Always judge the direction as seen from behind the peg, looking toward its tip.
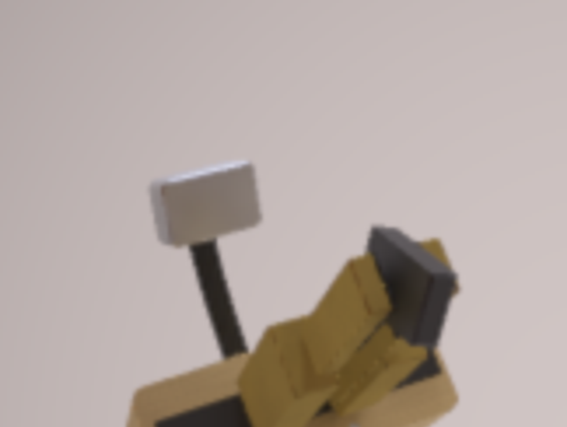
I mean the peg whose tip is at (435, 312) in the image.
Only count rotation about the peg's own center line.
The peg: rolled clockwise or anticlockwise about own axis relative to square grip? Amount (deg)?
Anticlockwise, 16.0°
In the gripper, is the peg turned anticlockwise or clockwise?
Anticlockwise
